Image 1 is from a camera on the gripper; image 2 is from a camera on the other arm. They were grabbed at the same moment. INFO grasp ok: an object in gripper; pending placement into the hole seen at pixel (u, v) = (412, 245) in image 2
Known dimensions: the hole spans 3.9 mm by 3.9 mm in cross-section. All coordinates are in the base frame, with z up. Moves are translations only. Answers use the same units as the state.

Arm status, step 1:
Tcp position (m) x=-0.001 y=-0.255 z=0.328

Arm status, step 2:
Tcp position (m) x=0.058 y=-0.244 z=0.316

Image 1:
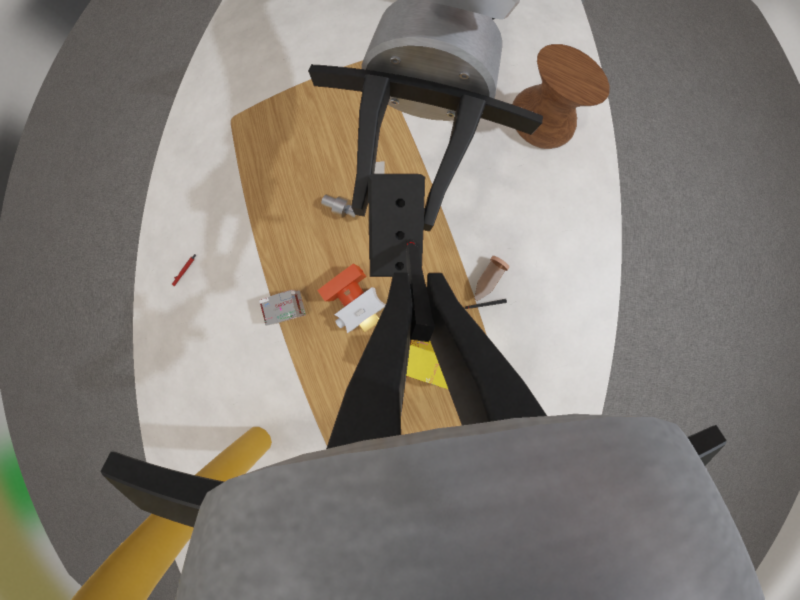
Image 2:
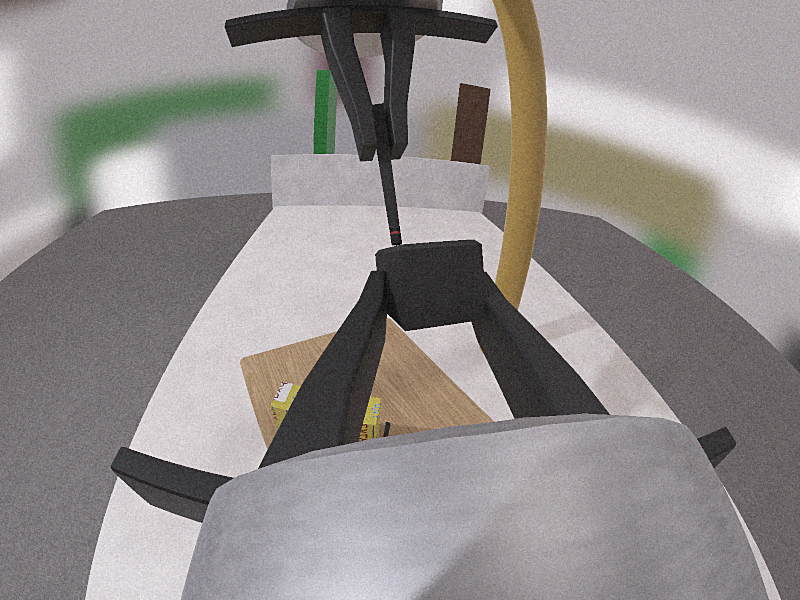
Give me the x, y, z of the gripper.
x=0.058 y=-0.244 z=0.316
